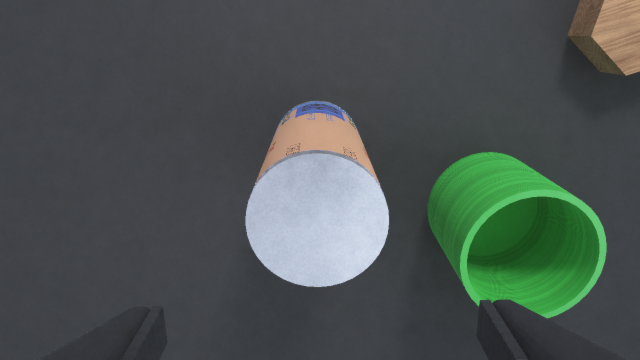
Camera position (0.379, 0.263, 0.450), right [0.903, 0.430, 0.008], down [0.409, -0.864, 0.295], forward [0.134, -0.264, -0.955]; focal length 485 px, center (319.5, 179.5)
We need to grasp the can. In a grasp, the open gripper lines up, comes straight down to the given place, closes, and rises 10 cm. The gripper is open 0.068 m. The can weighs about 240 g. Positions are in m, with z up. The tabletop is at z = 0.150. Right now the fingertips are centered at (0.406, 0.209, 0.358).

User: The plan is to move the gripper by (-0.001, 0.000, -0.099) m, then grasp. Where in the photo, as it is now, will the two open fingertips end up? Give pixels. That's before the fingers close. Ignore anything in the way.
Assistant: (234, 183) and (399, 180)

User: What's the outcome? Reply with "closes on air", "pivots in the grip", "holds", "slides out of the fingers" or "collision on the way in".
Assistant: holds

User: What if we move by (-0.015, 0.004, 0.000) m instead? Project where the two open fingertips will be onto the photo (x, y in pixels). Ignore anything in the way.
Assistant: (103, 283) and (424, 277)

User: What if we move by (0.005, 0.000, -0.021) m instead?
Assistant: (206, 283) and (466, 278)

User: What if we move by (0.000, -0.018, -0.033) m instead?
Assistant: (178, 306) and (409, 302)

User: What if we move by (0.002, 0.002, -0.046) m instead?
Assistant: (217, 233) and (438, 229)

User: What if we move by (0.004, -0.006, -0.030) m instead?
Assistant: (203, 284) and (443, 279)

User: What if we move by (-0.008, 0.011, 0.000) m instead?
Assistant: (150, 268) and (473, 262)

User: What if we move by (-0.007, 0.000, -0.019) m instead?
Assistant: (161, 269) and (428, 263)
